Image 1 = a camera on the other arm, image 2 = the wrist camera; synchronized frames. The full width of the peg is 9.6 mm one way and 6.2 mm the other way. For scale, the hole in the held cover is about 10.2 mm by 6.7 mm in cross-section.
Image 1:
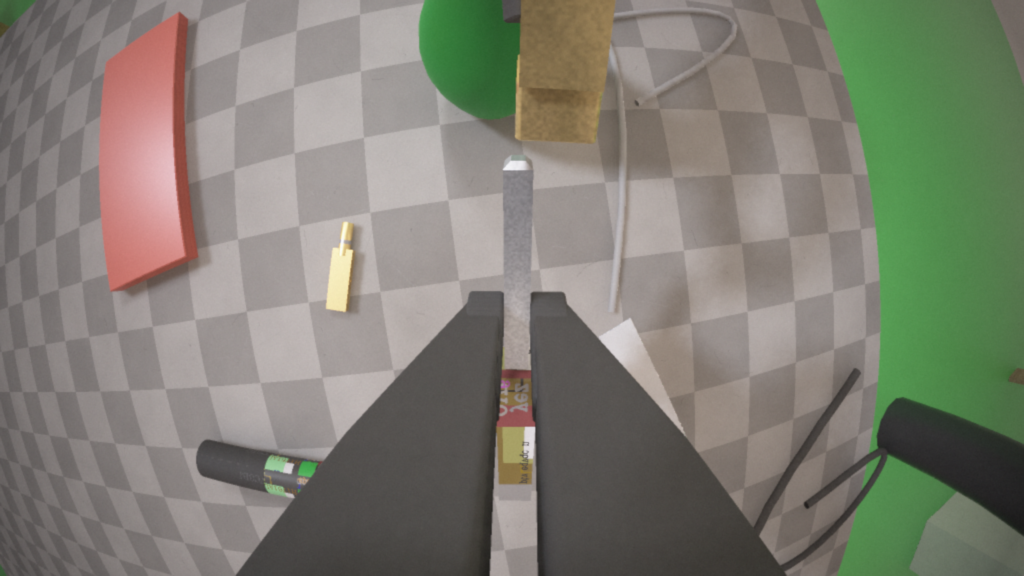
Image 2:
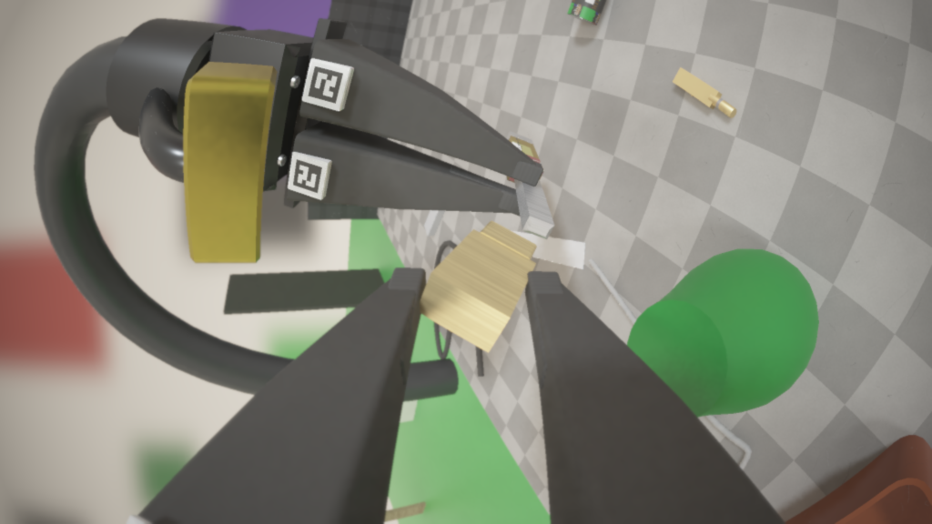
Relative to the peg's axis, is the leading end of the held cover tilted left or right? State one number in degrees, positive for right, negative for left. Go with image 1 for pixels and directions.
-2
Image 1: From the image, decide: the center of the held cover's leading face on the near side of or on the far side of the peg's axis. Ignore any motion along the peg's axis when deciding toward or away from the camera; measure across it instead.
near side
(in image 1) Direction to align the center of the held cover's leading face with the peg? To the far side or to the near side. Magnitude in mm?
9.8 mm to the far side
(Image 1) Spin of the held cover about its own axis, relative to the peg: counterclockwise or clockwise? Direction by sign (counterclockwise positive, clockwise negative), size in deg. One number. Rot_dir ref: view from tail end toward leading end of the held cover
0
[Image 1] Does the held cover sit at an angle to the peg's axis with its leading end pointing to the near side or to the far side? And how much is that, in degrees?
19 degrees to the far side
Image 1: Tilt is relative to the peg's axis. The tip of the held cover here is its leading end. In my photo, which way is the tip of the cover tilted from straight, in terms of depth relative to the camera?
Away from the camera
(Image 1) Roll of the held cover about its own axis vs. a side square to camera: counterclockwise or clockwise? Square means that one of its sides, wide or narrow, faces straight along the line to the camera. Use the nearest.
counterclockwise
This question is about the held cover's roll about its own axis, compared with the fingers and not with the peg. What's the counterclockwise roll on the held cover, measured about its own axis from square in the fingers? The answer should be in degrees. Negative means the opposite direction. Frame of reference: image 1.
-21
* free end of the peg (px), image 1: (518, 158)
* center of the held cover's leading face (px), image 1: (553, 121)
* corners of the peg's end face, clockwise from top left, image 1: (511, 155), (525, 155), (525, 161), (510, 161)
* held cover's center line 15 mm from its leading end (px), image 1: (559, 43)
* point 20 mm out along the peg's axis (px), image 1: (518, 64)
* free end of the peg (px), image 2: (538, 230)
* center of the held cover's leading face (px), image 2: (505, 248)
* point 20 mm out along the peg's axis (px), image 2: (546, 261)
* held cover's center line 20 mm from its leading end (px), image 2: (486, 277)
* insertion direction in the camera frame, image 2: [0.06, -0.54, 0.84]
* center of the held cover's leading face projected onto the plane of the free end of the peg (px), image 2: (504, 235)
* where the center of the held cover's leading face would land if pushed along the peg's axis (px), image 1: (551, 168)
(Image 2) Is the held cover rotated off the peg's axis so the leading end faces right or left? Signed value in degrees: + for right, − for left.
17
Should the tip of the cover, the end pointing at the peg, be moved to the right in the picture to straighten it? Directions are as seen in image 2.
No
